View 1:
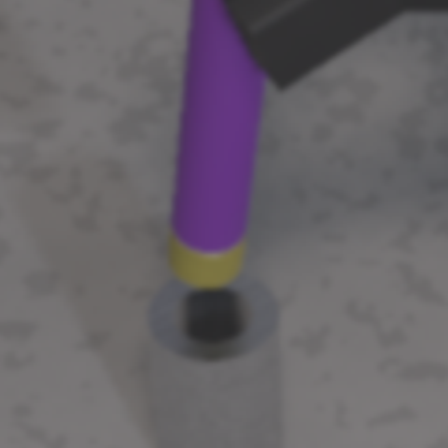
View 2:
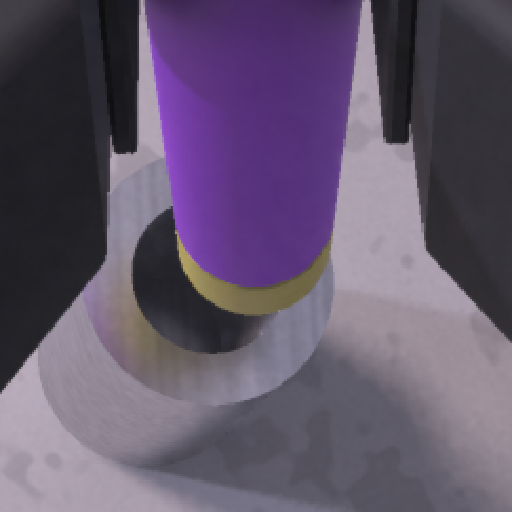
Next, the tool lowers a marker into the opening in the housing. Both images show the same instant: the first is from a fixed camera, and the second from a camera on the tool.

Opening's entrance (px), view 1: (213, 314)
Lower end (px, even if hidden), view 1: (204, 261)
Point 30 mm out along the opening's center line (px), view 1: (205, 175)
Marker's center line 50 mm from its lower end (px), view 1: (227, 56)
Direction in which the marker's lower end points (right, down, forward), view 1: [-0.13, 0.47, 0.88]
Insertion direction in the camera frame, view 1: [-0.01, 0.62, 0.79]
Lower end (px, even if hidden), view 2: (254, 242)
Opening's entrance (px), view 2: (209, 274)
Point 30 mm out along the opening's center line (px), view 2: (287, 174)
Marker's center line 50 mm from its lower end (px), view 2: (253, 13)
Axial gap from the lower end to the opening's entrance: 10.7 mm
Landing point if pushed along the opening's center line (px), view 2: (228, 274)
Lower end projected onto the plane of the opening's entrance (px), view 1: (207, 309)

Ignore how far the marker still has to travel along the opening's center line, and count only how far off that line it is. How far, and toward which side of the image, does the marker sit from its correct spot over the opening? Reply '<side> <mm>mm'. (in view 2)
right 1.7mm

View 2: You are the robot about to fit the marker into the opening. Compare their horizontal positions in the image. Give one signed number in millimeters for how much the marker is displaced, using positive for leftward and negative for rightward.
-1.7 mm

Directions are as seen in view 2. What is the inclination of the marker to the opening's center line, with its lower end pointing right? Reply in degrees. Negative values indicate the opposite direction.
+12

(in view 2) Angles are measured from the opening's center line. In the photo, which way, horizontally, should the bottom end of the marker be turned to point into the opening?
Left

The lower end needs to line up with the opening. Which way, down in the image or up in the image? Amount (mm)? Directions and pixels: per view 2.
Down, 0.1 mm

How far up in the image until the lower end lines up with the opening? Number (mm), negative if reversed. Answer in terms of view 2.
-0.1

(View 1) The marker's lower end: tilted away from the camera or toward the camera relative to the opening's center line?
Away
